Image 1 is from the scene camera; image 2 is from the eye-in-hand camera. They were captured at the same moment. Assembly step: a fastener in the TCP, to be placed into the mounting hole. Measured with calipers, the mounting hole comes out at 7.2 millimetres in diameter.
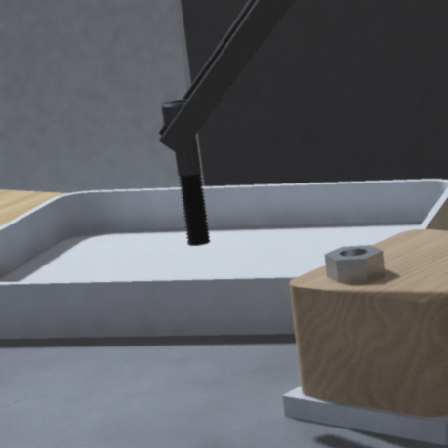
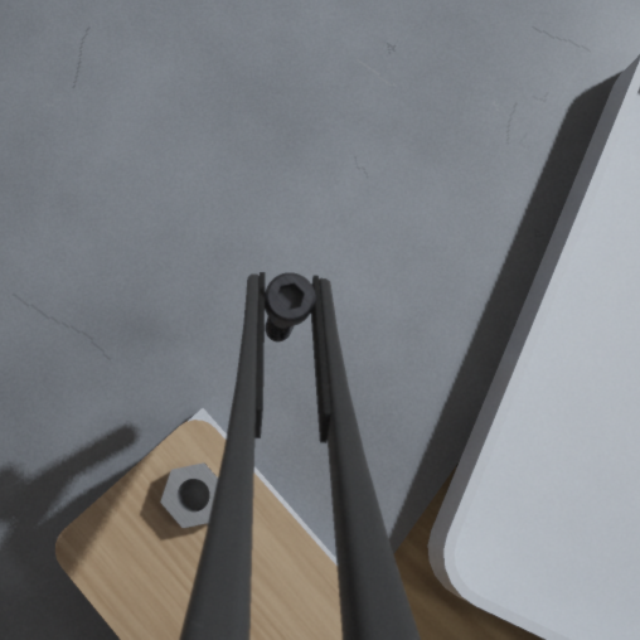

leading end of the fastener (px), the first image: (199, 243)
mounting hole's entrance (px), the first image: (353, 252)
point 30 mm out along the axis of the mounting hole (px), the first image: (342, 133)
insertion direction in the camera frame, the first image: [0.07, 0.95, 0.31]
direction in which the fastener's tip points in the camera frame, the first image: [0.07, 0.95, 0.31]
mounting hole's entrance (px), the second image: (193, 495)
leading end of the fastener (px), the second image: (278, 329)
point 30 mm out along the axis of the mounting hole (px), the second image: (187, 498)
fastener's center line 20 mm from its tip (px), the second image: (284, 312)
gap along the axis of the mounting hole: 3.0 mm
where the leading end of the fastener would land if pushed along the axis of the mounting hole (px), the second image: (277, 331)
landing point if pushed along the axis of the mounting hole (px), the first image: (200, 254)
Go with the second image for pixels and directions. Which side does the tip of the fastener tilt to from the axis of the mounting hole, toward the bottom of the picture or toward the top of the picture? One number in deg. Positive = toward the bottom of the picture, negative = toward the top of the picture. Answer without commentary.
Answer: 0
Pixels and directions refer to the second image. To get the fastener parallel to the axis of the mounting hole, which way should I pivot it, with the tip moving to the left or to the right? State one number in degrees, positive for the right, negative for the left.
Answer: 0
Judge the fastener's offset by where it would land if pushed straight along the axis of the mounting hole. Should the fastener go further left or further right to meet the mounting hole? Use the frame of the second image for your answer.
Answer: left
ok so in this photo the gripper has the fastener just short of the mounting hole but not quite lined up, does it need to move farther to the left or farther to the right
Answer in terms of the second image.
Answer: farther to the left
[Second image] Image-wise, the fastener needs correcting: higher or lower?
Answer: Lower
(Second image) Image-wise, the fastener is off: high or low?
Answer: High
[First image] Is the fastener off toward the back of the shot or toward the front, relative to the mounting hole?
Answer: Toward the back
